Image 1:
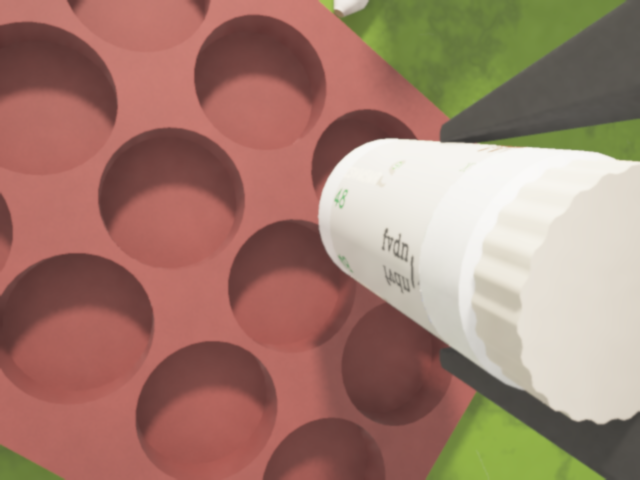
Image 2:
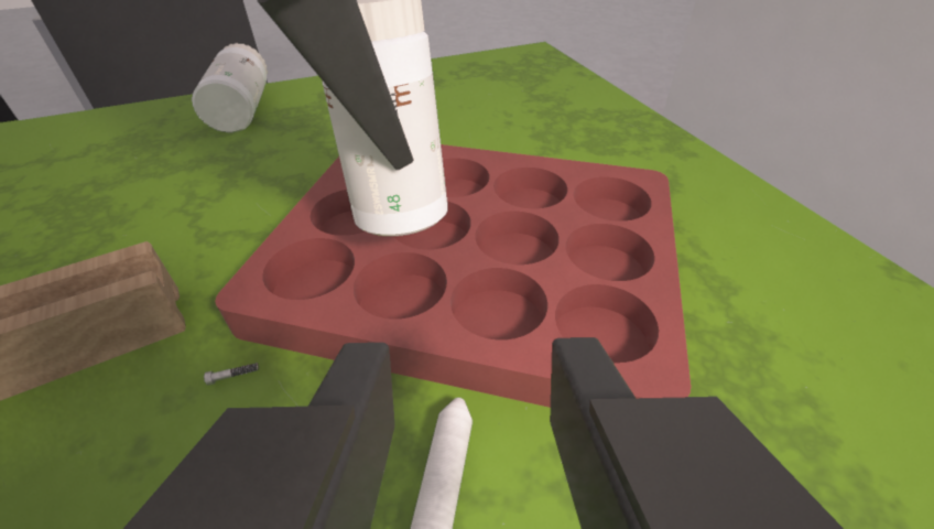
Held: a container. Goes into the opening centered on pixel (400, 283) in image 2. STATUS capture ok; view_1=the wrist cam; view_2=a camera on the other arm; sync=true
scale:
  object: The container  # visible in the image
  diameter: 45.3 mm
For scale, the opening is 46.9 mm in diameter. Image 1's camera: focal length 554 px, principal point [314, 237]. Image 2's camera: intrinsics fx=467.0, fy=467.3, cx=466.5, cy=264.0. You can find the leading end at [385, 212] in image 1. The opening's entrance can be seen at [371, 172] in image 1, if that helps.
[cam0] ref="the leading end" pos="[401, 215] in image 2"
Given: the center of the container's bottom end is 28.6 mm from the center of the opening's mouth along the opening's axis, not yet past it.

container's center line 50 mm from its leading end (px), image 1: [477, 244]
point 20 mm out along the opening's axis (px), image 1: [396, 165]
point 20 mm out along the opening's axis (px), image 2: [396, 253]
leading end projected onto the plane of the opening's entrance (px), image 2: [407, 258]
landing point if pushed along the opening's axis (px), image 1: [350, 216]

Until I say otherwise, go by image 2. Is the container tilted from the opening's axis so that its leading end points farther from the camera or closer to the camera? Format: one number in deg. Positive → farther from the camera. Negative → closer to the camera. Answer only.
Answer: -12

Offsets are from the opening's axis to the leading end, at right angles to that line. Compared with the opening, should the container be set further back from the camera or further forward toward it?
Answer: Further forward

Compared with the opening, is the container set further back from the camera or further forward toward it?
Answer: Further back

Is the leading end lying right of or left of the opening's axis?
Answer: right

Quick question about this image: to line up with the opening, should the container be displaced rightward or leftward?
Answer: It should be displaced leftward.

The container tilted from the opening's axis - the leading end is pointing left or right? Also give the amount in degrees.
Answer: right, 2 degrees

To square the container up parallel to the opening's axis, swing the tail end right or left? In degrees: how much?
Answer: right, 2 degrees

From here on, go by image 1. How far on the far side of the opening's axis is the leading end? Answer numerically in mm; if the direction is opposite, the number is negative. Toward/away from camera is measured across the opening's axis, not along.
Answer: -12
